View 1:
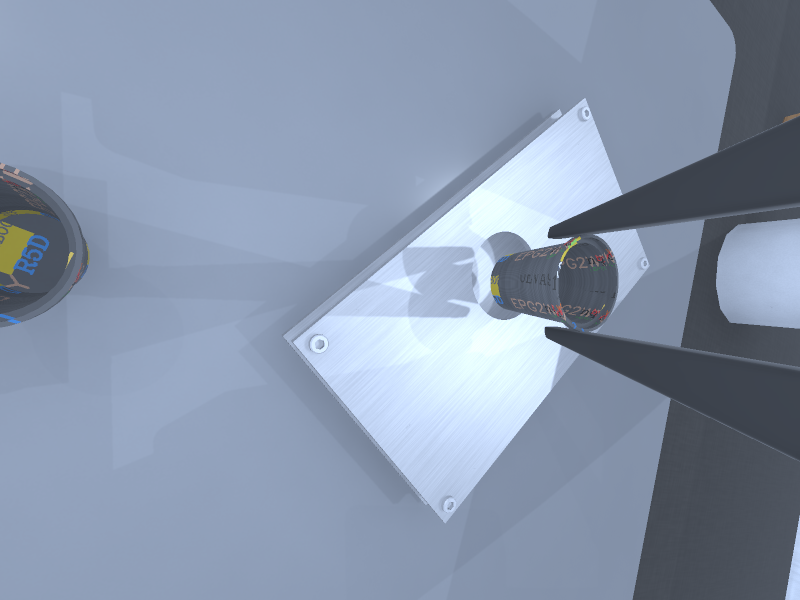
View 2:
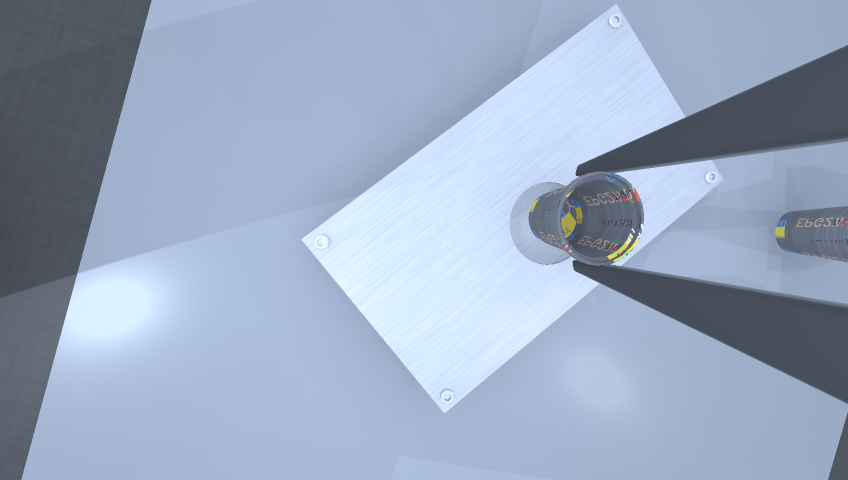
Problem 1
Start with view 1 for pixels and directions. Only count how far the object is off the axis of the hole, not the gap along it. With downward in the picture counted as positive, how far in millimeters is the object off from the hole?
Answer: +2 mm

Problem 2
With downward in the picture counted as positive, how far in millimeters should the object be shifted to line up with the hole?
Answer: -2 mm
